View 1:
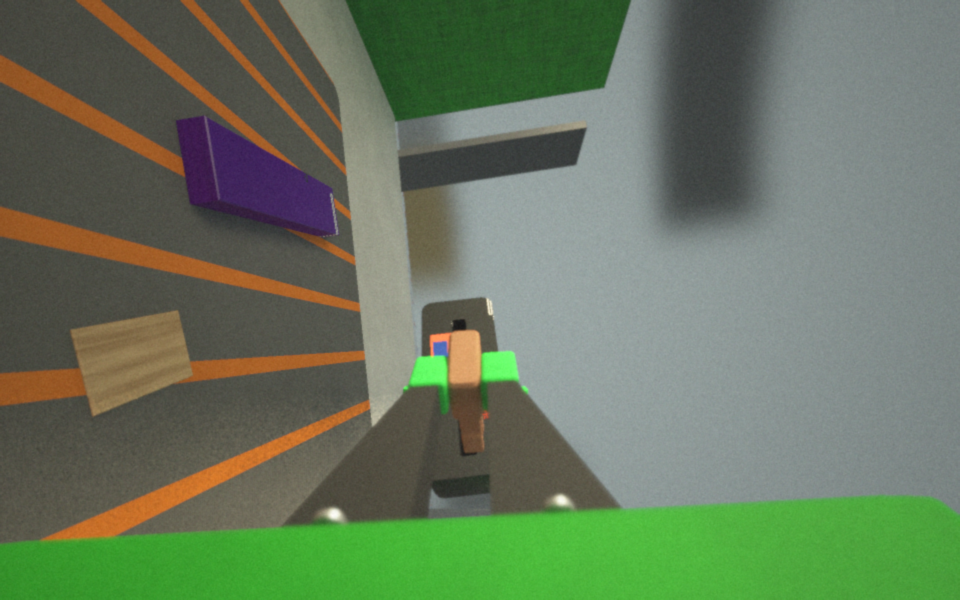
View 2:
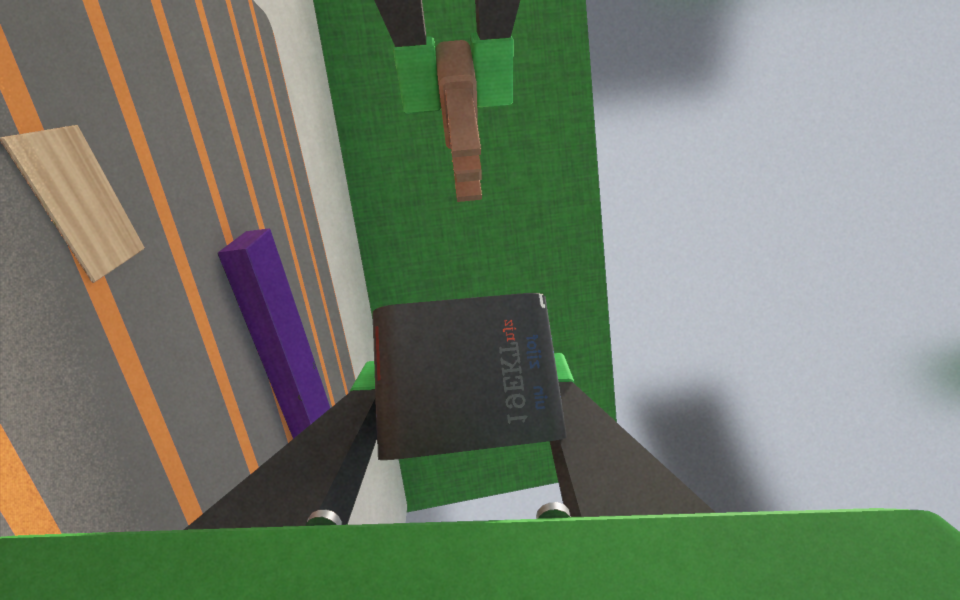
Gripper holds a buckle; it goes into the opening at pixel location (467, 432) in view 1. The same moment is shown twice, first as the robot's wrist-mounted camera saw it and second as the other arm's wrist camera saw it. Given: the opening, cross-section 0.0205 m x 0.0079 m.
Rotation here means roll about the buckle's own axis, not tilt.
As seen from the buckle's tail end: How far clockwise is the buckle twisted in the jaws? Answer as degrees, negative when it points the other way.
0.0
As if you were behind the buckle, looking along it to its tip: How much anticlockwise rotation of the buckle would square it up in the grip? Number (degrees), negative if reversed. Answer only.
0.0
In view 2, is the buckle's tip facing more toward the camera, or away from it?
Toward
